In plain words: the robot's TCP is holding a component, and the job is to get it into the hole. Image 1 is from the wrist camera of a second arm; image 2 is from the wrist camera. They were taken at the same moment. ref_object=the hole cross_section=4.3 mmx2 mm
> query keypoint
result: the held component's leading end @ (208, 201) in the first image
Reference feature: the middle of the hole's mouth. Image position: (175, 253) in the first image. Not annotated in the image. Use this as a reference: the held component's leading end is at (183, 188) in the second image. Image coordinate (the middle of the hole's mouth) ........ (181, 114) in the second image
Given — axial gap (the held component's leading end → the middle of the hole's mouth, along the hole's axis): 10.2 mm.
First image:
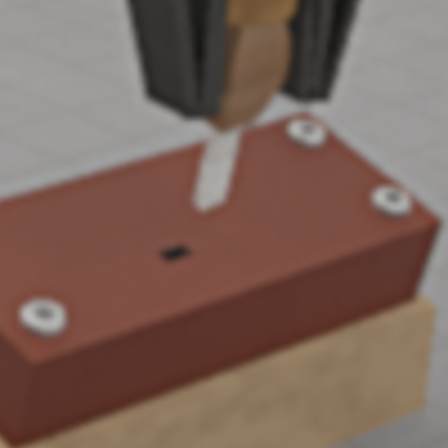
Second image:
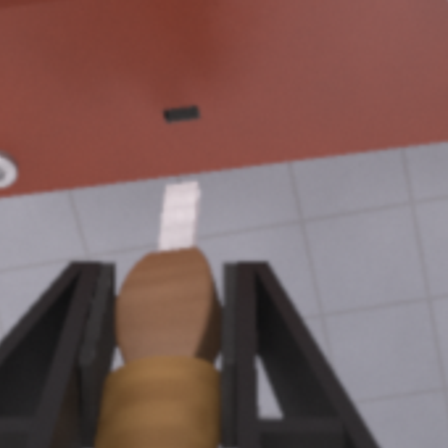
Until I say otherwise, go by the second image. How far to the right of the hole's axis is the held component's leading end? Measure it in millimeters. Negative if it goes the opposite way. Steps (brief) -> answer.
Leading end at (183, 188), hole at (181, 114)
Gap along the axis ≈ 10.2 mm
Pushed straight in, it lands at (186, 133)
Its miss has a component of 5.9 px to the right
Scale that way ≈ 7.98 px/mm
Offset = 5.9 / 7.98 = 0.7 mm
Final answer: 0.7
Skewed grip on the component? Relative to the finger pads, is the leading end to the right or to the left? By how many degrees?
1° right
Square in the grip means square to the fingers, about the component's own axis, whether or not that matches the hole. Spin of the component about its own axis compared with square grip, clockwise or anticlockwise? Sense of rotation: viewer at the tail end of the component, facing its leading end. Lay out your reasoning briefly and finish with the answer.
Across its leading end, its midline runs from (167, 190) to (198, 186)
Square in the fingers, that would run from (167, 188) to (199, 188)
So it's rolled about 12° anticlockwise
Final answer: Anticlockwise
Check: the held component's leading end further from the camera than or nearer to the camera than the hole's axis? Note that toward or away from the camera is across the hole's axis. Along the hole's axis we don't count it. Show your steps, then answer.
The second image: leading end at (183, 188), hole at (181, 114)
The first image: leading end at (208, 201), hole at (175, 253)
Let g be the gap along the axis, d the offset away from the second image's camera, and s the offset to the right in the second image
s ≈ 0.7 mm
In the second image it looks 8.6 mm out along the axis: 0.62 g + 0.79 d = 8.6
In the first image it looks 7.2 mm out along the axis: 0.82 g - 0.46 d + 0.33 s = 7.2
Solving: g = 10.1 mm, d = 2.9 mm
Final answer: Further
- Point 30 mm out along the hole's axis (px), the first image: (228, 53)
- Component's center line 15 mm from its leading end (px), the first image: (232, 100)
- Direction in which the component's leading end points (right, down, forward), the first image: [-0.08, 0.77, 0.63]
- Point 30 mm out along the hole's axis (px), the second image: (169, 299)
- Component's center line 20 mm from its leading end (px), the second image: (169, 319)
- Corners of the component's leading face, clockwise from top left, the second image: (166, 185), (197, 181), (200, 190), (168, 195)
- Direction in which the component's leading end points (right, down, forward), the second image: [0.02, -0.51, 0.86]
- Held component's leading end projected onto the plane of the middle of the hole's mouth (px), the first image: (190, 266)
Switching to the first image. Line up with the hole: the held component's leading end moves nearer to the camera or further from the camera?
Further
